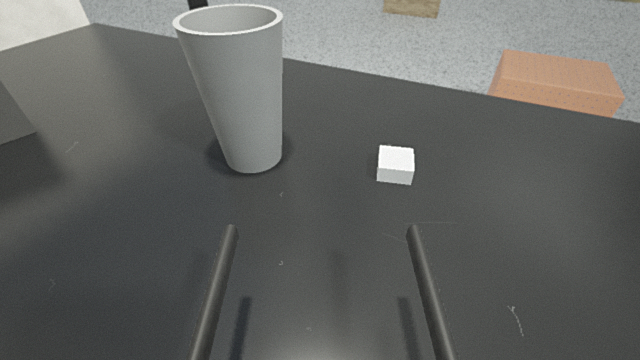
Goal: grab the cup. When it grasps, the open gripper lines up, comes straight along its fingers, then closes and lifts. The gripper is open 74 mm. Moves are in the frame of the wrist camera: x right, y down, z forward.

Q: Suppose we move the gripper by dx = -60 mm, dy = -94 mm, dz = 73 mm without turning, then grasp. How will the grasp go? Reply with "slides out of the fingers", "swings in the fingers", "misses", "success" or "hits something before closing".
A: success

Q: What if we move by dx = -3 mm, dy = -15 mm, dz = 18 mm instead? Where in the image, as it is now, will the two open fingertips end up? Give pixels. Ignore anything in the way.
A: (242, 195) and (390, 195)

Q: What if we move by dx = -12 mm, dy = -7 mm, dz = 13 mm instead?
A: (220, 213) and (373, 213)
